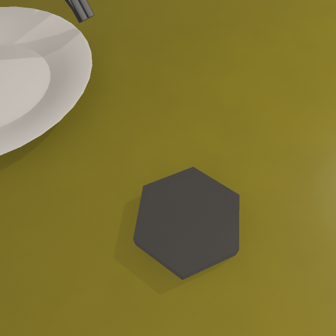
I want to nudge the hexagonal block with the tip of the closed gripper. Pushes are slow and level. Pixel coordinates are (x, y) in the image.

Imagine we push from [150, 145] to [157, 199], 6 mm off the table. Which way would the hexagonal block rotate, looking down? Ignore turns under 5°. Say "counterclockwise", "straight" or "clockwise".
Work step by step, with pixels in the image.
In the image, it goes mostly down.
The center of mass is at [188, 219].
The push's line passes left of the center of mass.
Pushing down, left of the center of mass, turns it counterclockwise.
Answer: counterclockwise
